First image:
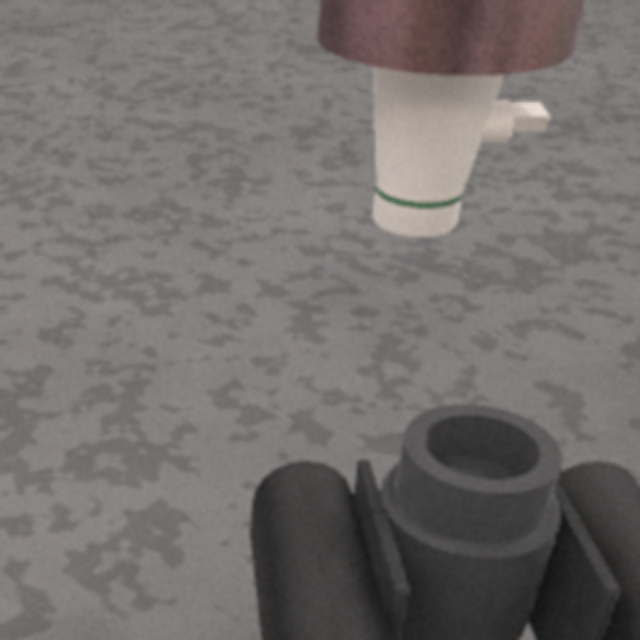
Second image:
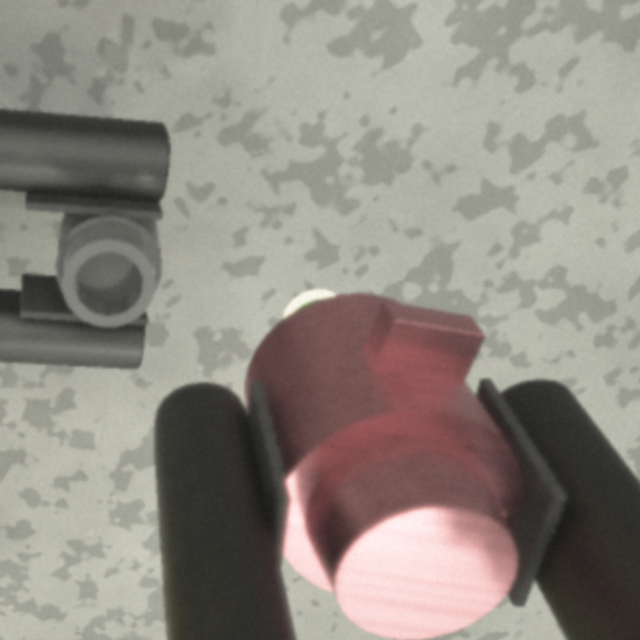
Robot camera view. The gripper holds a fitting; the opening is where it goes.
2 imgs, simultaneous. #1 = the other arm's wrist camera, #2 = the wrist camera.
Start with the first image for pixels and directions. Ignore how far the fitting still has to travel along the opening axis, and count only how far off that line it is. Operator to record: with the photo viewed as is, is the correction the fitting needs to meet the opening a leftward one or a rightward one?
Rightward

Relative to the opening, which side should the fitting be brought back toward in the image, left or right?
Right

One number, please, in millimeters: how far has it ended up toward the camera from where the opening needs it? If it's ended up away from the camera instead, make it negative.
-31.8 mm

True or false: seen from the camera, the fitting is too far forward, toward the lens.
False

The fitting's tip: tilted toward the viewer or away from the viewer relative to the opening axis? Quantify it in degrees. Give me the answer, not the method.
0°

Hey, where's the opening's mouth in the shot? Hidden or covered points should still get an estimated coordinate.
[481, 445]

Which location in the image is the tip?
[414, 220]

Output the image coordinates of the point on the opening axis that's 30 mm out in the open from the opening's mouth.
[549, 165]

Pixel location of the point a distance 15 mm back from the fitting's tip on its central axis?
[433, 97]

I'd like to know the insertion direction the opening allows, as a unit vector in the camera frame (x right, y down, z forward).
[0.00, 0.78, 0.63]

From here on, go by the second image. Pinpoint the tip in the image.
[314, 318]

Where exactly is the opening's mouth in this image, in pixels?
[108, 284]

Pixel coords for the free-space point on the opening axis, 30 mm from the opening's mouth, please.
[108, 368]

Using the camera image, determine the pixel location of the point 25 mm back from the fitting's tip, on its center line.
[347, 396]

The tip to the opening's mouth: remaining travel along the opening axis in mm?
11.0 mm

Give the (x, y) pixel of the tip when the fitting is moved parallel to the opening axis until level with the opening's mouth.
[302, 290]

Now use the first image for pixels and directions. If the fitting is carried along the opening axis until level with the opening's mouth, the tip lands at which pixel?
[401, 299]

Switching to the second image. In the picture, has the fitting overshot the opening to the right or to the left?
It has overshot to the right.

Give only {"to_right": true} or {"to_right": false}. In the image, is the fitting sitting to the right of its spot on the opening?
{"to_right": true}

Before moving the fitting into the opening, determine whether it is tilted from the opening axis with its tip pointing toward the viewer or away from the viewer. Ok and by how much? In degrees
0°

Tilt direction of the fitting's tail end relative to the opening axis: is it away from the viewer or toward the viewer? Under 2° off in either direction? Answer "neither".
neither
